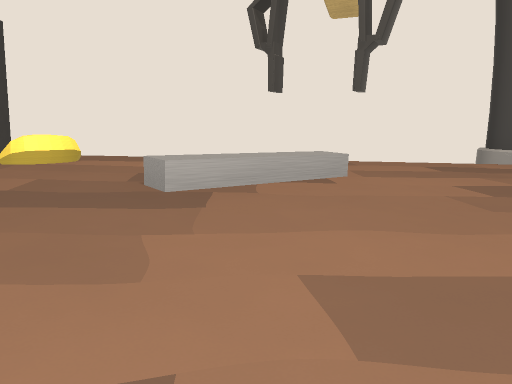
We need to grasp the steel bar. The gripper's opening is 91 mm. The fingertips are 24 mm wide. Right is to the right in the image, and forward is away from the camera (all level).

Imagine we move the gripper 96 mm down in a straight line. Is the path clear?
No.
